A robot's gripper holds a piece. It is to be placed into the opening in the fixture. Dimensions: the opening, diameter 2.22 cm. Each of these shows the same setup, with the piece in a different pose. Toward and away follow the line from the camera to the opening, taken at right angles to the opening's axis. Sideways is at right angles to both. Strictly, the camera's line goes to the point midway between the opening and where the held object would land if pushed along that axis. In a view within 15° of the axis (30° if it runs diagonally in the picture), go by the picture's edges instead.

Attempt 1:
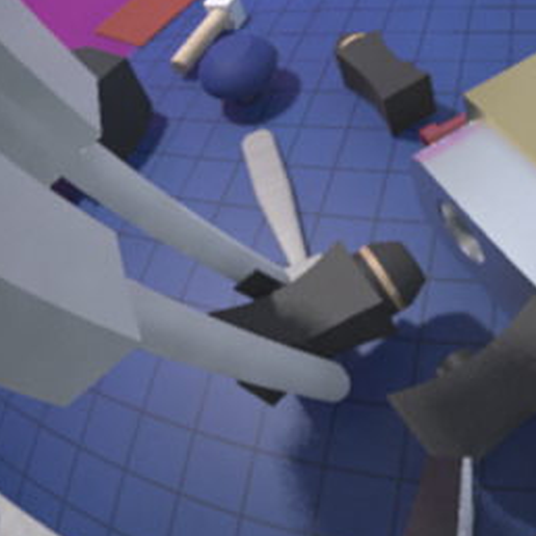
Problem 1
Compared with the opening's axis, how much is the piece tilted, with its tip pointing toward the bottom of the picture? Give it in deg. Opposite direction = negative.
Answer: 0
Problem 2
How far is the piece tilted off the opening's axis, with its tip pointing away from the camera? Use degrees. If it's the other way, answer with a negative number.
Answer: 0
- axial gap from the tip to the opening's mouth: 1.73 cm

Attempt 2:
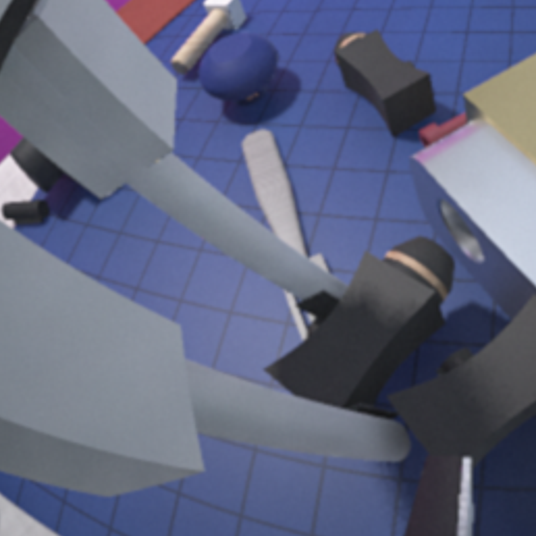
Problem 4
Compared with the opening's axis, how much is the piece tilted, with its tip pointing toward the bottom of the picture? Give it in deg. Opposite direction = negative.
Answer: -18
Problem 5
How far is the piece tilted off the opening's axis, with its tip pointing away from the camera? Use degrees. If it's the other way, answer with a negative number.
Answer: +11
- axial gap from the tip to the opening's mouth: 0.94 cm

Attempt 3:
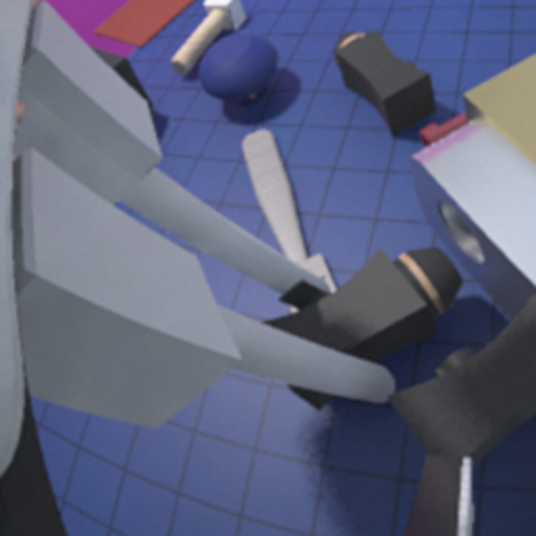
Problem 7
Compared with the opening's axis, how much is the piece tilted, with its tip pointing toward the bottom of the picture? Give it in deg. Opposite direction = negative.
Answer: -1
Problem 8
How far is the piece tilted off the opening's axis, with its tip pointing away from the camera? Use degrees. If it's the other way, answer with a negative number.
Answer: +1
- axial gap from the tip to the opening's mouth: 0.74 cm

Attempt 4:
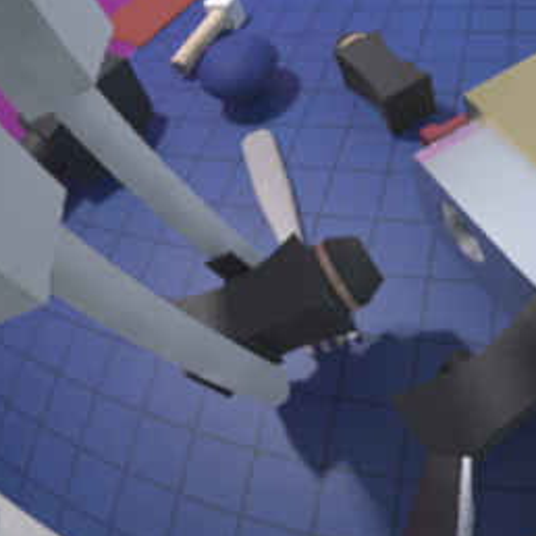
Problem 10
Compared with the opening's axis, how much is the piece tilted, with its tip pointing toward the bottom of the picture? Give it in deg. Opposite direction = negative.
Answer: +1
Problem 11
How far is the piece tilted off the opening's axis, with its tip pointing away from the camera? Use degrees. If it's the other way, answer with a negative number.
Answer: -6
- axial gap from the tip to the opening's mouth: 2.79 cm

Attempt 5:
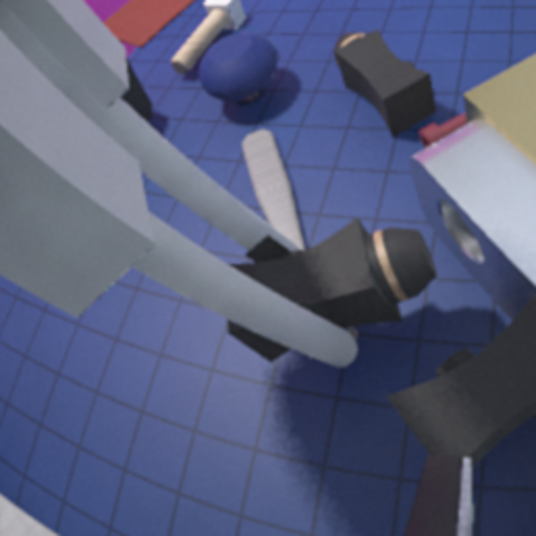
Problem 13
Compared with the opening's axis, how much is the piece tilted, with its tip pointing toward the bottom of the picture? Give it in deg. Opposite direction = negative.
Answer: +11
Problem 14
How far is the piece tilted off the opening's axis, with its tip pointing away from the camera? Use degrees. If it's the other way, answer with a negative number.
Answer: -16
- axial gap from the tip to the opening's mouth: 1.29 cm

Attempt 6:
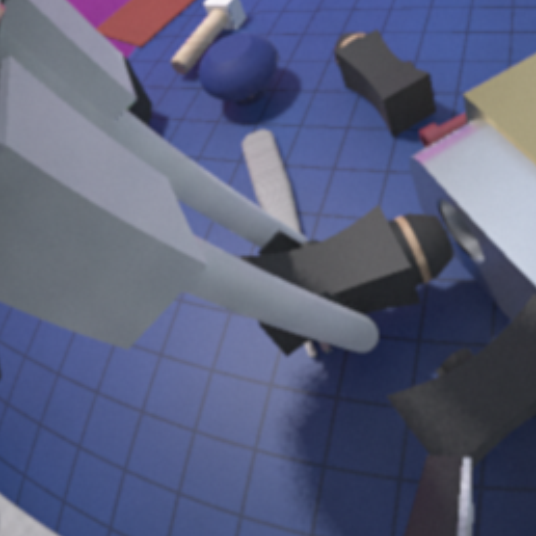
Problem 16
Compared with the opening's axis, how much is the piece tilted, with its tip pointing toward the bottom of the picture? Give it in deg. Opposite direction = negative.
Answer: +9
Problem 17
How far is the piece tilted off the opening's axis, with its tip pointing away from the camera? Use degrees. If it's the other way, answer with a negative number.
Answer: -2
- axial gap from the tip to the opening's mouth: 0.40 cm

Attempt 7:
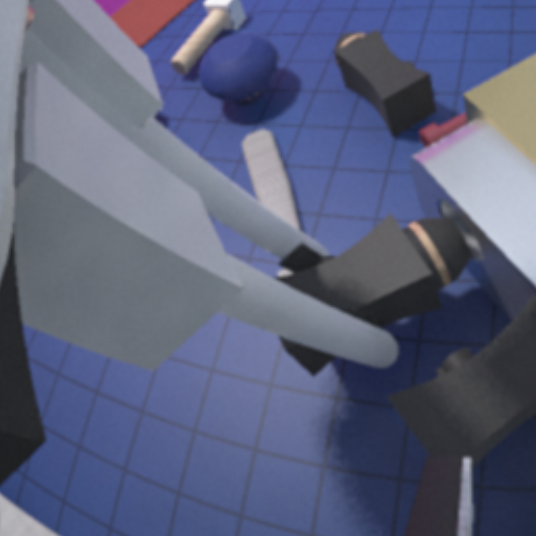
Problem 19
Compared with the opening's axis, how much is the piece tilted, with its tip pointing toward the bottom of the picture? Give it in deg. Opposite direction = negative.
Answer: +3
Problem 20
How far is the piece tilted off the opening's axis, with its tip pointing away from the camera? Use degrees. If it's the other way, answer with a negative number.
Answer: -1
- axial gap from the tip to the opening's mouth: 0.10 cm

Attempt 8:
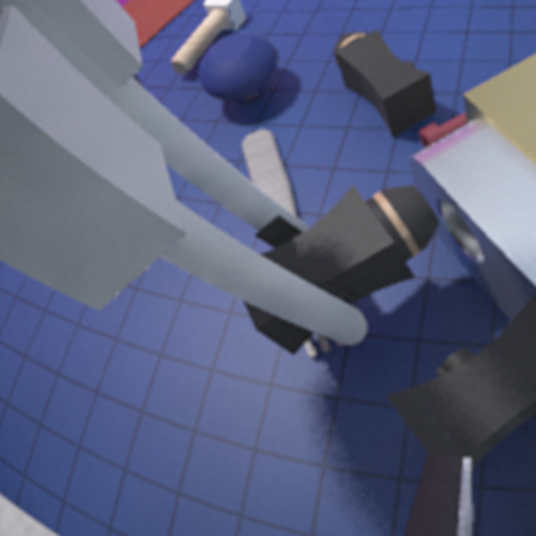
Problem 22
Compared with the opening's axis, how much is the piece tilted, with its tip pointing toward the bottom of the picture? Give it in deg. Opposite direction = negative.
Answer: -2
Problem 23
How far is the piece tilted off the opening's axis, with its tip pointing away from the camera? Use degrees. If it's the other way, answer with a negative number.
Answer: -5
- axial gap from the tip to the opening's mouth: 0.46 cm
